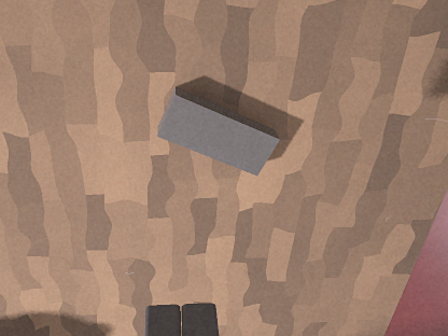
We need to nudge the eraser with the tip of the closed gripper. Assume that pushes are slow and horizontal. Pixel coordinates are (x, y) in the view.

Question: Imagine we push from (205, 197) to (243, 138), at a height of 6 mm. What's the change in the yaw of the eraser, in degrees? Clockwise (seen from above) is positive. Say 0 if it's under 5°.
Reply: -36
